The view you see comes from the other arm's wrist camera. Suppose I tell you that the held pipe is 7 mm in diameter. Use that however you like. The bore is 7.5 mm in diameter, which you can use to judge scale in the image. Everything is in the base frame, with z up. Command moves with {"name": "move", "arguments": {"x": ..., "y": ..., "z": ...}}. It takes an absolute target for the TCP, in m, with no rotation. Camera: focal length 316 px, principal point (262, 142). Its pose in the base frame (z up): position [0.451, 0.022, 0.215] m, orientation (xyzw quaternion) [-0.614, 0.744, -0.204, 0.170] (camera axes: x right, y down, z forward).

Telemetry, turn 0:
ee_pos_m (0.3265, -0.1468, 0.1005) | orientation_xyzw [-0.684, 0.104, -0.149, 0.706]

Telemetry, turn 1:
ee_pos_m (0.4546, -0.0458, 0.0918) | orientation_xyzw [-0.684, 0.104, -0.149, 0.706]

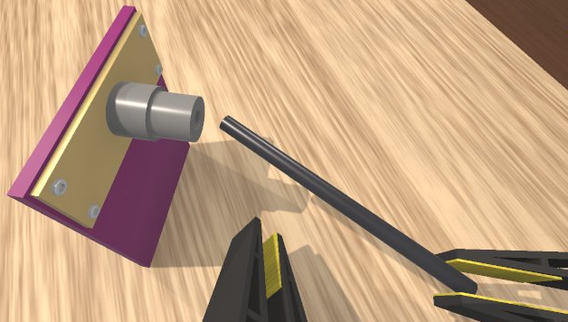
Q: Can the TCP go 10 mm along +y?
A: {"name": "move", "arguments": {"x": 0.4546, "y": -0.0358, "z": 0.0918}}
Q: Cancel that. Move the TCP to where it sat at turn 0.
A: {"name": "move", "arguments": {"x": 0.3265, "y": -0.1468, "z": 0.1005}}
